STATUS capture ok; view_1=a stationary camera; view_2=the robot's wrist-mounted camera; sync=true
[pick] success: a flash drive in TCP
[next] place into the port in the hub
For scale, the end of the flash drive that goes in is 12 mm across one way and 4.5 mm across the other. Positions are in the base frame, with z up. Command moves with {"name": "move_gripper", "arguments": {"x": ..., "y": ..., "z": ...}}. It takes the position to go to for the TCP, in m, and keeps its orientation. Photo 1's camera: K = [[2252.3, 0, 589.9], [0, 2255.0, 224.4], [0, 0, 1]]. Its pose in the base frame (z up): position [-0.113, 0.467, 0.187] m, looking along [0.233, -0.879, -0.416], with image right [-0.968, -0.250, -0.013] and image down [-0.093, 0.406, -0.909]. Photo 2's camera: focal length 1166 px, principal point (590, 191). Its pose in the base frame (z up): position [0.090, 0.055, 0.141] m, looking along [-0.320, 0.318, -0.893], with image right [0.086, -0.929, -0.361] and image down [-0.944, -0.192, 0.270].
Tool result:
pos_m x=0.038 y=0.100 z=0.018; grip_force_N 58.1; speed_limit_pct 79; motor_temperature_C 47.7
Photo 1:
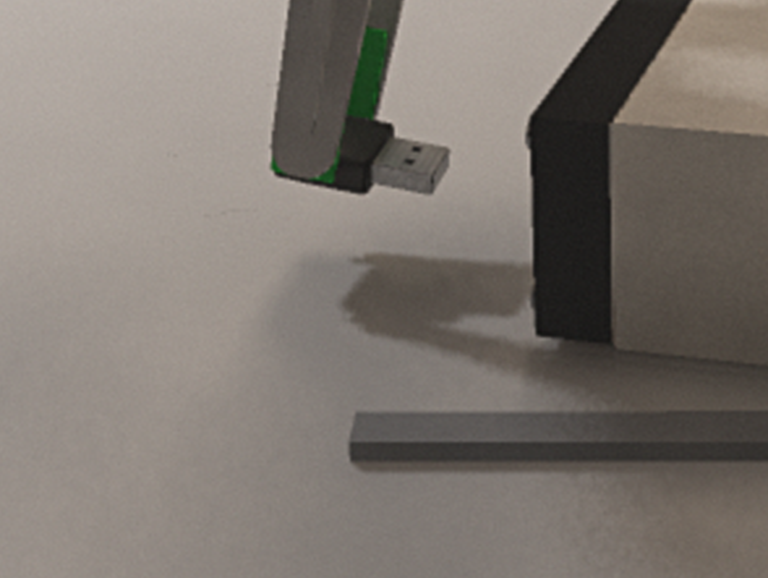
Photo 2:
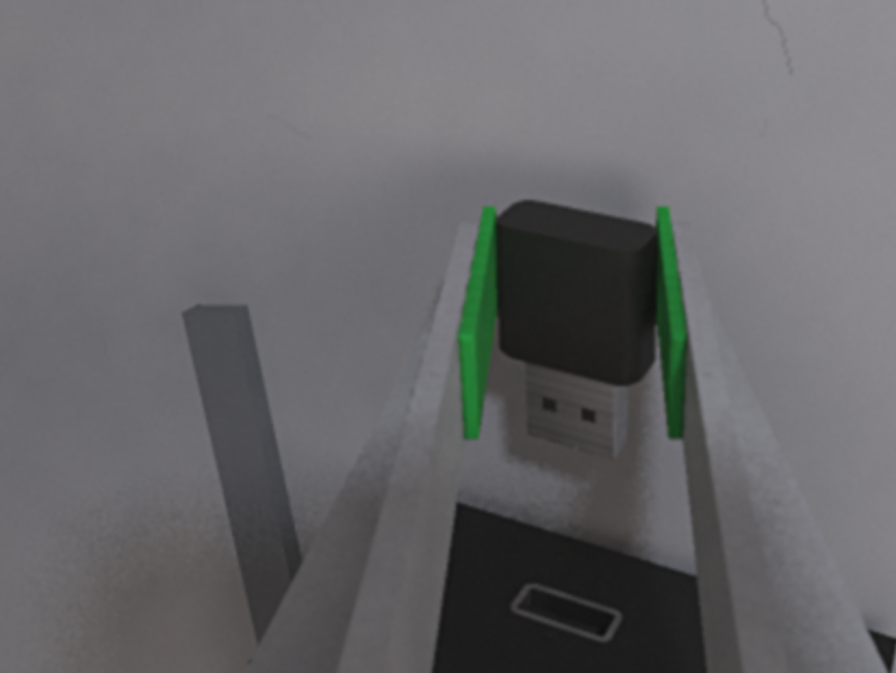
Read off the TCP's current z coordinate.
0.018 m
